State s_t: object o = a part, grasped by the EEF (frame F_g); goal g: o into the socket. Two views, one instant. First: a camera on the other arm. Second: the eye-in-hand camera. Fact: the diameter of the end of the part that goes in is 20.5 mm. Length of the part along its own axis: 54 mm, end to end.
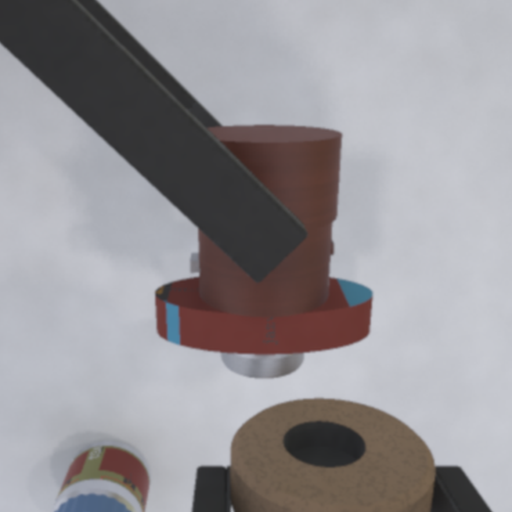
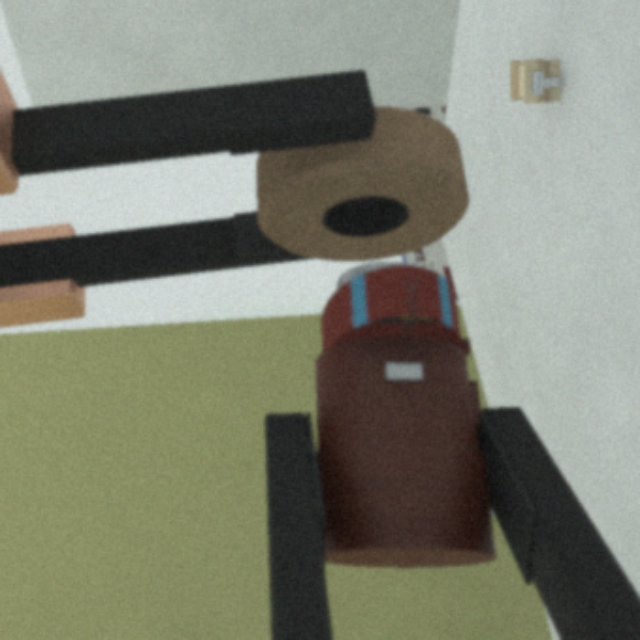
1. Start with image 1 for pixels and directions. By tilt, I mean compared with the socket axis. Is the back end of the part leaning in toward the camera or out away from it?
toward
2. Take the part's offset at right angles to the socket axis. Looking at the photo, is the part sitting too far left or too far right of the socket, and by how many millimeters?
Too far left, 16.2 mm
